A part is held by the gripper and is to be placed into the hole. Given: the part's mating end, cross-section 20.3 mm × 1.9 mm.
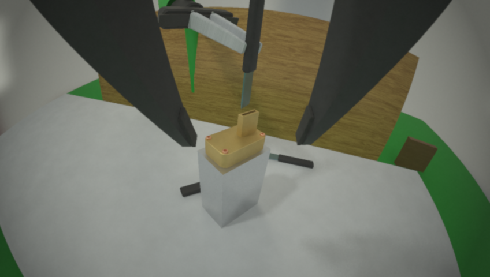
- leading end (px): [245, 106]
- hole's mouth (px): [249, 112]
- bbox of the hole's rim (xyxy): [241, 110, 256, 115]
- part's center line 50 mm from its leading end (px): [249, 65]
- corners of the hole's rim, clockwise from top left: [241, 114], [254, 110], [256, 111], [243, 115]
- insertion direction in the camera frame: [-0.10, 0.83, 0.55]
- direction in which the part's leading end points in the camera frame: [-0.10, 0.83, 0.55]
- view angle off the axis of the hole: 65 degrees
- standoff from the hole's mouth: 7 mm
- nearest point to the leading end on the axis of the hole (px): [249, 107]
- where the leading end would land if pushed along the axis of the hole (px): [244, 111]
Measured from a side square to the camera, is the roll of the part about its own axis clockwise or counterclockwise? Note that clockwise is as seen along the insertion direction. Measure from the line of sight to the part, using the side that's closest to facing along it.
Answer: clockwise
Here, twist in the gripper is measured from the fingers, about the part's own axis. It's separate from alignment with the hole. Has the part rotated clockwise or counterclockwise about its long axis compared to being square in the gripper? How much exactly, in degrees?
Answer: Unclear from this view: somewhere between 7 degrees counterclockwise and 35 degrees counterclockwise. I'd look again from closer, or from another side.
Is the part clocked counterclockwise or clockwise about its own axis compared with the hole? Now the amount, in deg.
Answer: Hard to tell from this view: probably between 3 degrees counterclockwise and 31 degrees counterclockwise. A closer look or another angle would help.
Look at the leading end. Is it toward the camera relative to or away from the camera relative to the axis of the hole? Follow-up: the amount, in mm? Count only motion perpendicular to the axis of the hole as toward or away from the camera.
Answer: Can't tell exactly from this view: somewhere between 1 mm toward and 11 mm away. A closer look or another angle would help.
